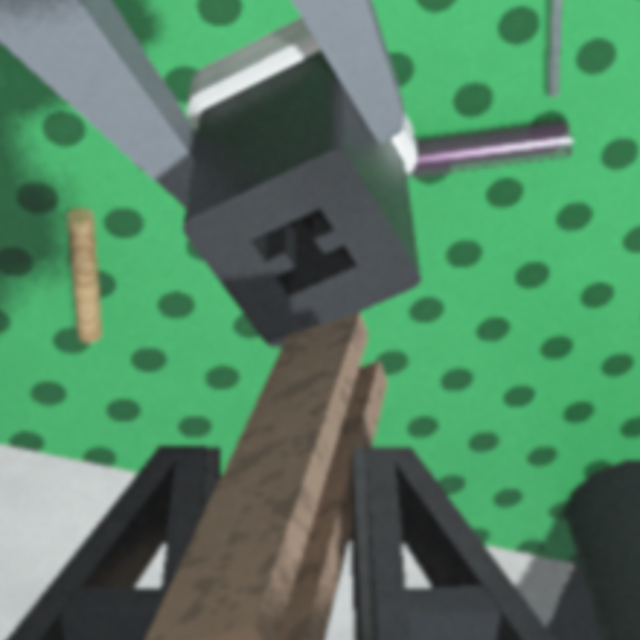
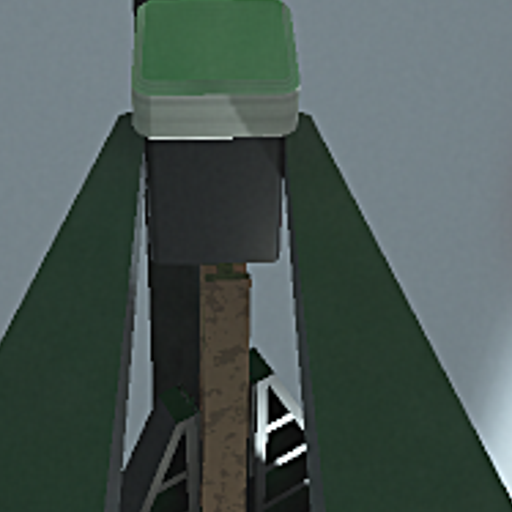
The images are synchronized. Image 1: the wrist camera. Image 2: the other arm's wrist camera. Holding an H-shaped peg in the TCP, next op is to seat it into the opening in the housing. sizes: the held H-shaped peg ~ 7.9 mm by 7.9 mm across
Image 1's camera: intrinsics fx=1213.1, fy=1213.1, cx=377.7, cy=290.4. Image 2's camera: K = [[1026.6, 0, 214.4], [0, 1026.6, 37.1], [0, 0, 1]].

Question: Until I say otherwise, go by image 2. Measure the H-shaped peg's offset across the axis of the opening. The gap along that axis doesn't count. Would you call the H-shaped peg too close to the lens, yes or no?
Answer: No
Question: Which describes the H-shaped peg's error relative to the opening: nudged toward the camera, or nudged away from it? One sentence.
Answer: It's nudged away from the camera.
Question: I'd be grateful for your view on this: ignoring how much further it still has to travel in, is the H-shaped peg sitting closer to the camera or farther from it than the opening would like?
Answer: farther
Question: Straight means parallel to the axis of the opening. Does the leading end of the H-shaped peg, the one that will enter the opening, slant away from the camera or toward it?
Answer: away
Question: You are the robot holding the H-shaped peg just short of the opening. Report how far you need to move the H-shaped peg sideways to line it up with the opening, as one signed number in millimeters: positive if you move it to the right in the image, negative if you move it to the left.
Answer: -1.9 mm
